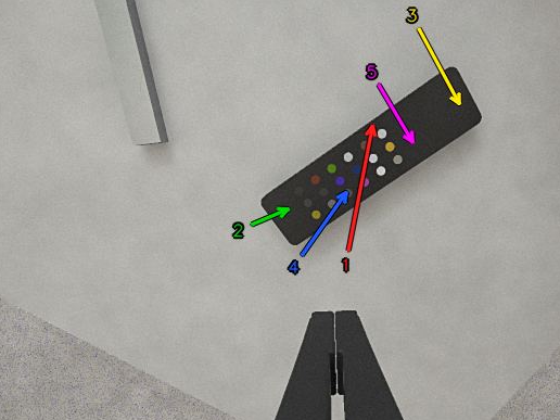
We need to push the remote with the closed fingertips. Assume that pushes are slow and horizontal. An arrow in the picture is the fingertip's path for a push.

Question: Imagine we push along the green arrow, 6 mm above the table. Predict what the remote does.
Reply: It slides along with almost no turn.
